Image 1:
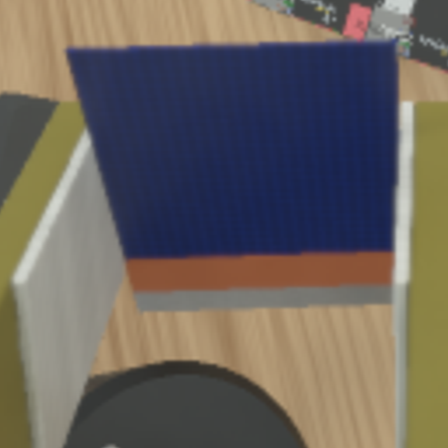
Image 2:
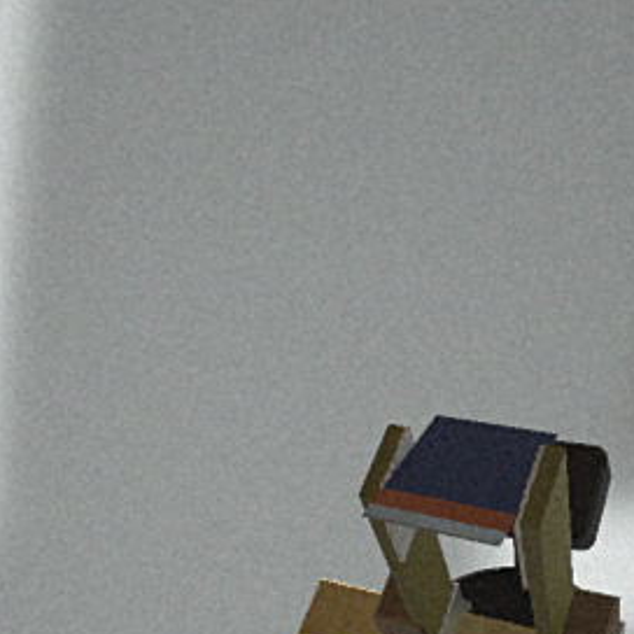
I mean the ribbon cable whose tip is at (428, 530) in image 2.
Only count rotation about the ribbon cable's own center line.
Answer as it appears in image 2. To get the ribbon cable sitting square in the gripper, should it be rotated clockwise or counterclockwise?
Counterclockwise
